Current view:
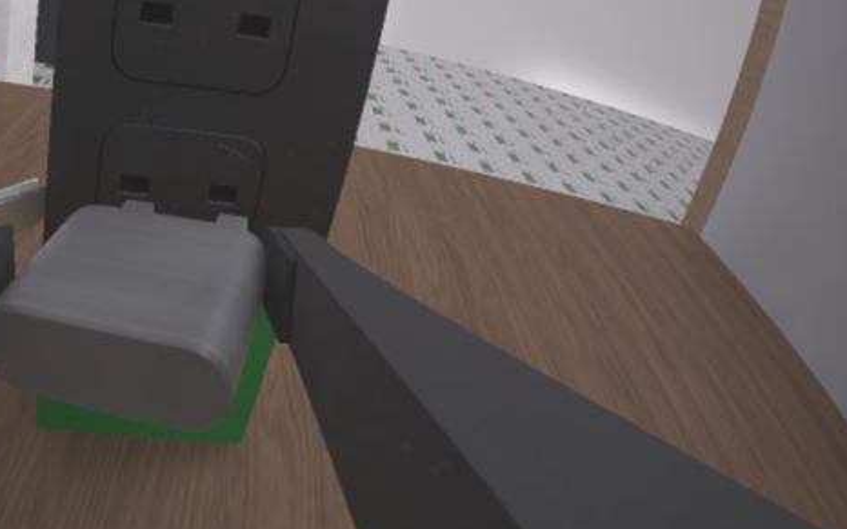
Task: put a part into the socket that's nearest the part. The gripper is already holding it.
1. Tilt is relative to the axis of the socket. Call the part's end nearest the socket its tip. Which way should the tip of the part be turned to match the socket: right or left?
Left
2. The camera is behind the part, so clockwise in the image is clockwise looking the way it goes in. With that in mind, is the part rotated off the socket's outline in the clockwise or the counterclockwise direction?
It's rotated off in the counterclockwise direction.
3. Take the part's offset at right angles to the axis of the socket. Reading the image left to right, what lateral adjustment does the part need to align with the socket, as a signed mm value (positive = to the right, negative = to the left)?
-1 mm
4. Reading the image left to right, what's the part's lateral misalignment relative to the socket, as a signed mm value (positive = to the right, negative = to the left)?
+1 mm
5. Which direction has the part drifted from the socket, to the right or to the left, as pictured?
It has drifted to the right.
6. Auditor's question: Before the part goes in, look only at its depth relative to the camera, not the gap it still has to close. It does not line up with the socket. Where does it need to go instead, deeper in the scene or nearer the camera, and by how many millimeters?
Nearer the camera, 1 mm
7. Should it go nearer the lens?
Yes
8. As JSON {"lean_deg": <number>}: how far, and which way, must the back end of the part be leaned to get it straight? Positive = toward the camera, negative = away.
{"lean_deg": -5}
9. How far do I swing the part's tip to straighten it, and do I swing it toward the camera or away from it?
5°, toward the camera
